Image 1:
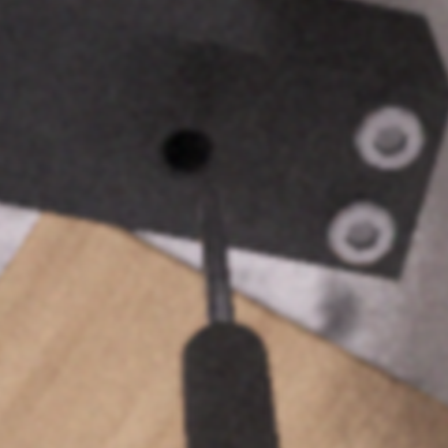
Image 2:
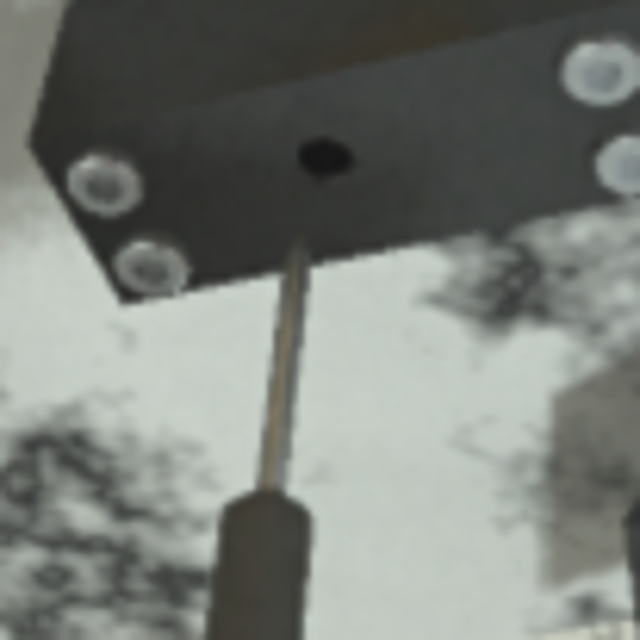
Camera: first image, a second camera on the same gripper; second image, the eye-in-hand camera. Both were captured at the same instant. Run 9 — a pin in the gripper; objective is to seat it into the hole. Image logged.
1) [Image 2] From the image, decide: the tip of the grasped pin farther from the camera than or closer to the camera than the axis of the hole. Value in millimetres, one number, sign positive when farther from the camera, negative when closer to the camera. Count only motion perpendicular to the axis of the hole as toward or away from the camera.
1.5
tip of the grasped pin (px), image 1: (209, 186)
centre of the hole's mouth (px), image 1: (186, 153)
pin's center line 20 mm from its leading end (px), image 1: (218, 296)
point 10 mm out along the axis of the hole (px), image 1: (189, 202)
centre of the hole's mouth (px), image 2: (323, 162)
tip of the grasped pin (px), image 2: (300, 235)
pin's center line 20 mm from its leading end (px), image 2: (279, 419)
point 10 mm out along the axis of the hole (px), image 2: (314, 244)
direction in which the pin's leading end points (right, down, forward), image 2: [0.09, -0.63, 0.77]
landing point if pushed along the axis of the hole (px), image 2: (308, 173)
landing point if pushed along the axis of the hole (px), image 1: (206, 149)
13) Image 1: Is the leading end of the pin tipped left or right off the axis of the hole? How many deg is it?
0°
